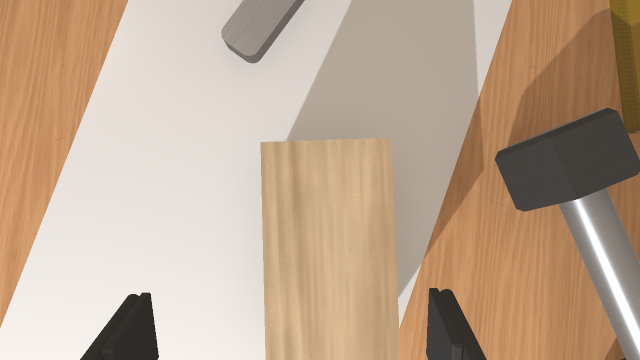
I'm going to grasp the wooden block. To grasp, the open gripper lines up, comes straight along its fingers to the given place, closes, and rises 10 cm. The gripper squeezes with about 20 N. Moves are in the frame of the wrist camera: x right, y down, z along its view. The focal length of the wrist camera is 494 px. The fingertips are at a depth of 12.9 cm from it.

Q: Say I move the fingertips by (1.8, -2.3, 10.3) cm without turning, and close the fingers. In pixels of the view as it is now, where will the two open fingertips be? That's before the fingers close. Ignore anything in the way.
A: (266, 212) and (417, 209)

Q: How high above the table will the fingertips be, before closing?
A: 5.6 cm

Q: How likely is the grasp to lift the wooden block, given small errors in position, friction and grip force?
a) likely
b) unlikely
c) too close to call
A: c
